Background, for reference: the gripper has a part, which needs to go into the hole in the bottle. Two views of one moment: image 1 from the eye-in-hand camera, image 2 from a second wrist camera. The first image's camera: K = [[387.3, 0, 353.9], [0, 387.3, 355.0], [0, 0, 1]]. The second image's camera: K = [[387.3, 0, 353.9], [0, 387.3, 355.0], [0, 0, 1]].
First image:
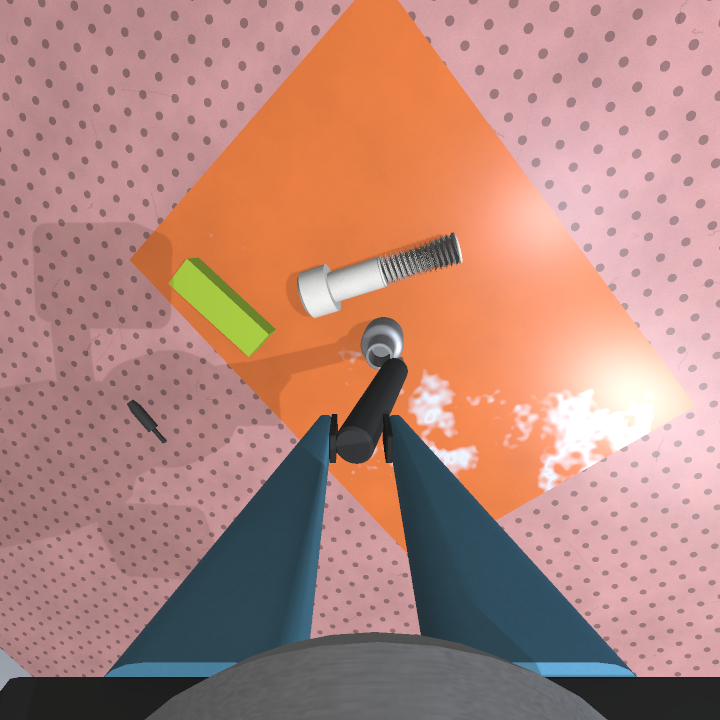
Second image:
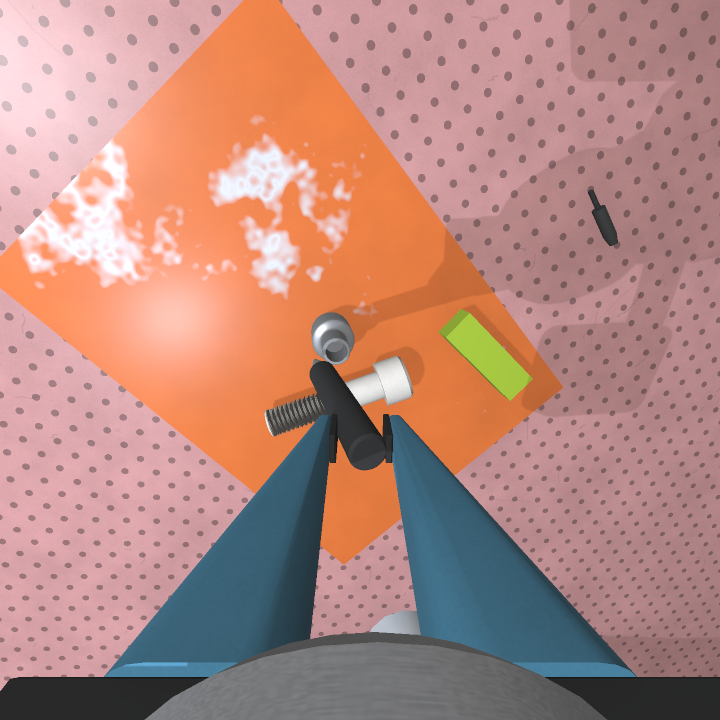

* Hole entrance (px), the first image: (379, 356)
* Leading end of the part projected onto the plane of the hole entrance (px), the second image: (314, 356)
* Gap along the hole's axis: 8.9 mm
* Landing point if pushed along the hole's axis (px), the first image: (401, 354)
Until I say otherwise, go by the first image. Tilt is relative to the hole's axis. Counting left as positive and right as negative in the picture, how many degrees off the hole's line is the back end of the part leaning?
8°
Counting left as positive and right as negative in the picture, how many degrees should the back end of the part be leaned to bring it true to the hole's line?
-8°
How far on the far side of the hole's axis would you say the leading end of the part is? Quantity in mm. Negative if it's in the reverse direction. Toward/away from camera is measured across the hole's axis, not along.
-3.2
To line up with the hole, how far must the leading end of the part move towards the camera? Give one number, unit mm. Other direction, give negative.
-3.2
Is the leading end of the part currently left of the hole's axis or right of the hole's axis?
Right
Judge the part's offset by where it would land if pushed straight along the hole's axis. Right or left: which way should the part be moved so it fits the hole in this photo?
left
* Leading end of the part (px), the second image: (315, 360)
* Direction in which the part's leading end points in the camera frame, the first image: [0.27, -0.27, 0.92]
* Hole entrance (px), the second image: (336, 351)
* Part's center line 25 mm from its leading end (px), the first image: (393, 373)
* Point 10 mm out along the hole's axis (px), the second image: (337, 356)
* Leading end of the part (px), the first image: (401, 358)
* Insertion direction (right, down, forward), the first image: [0.12, -0.29, 0.95]
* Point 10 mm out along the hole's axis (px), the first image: (378, 362)
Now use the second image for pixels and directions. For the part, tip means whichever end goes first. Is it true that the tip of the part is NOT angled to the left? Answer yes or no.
no
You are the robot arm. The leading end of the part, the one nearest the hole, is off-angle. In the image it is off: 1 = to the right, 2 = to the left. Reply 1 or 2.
2
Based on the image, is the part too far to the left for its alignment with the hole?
Yes
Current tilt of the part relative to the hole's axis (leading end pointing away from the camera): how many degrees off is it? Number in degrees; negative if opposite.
-1
